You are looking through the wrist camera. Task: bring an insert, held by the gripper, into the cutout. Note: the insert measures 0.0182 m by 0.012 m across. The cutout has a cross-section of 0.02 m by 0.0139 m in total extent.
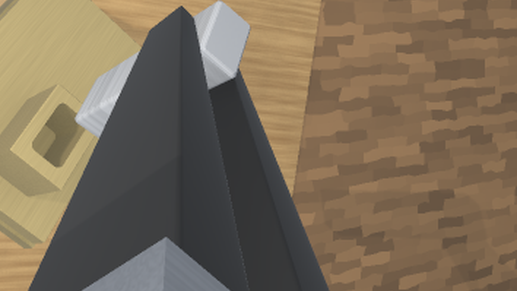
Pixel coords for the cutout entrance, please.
[60, 134]
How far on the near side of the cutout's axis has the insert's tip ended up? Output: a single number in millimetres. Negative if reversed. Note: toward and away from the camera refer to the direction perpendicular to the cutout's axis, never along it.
-2
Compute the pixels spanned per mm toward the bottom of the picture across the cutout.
2.9
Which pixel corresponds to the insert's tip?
[99, 108]
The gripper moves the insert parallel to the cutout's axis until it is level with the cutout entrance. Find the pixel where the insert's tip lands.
[62, 122]
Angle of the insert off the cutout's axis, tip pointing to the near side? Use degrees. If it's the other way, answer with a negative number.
1
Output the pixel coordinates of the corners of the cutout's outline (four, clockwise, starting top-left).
[61, 100], [89, 123], [59, 170], [29, 146]
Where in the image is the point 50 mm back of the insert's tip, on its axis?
[194, 55]
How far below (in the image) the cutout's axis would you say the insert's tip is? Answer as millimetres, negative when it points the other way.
-4
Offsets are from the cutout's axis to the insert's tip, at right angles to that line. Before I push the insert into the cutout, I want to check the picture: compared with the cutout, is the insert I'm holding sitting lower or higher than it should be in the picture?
higher
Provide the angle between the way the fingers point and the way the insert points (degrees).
64°
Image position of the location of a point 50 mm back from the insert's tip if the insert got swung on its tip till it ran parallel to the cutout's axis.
[197, 70]
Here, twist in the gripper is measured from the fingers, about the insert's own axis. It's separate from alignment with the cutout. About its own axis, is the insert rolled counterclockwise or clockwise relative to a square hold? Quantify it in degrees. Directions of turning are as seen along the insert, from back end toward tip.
Counterclockwise, 3°
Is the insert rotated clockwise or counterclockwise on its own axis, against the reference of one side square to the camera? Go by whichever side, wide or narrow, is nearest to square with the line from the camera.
Counterclockwise
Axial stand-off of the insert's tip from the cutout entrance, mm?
26 mm
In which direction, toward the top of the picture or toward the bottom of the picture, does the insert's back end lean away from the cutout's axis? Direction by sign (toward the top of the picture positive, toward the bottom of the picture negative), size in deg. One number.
4
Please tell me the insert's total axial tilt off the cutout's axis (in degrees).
5°
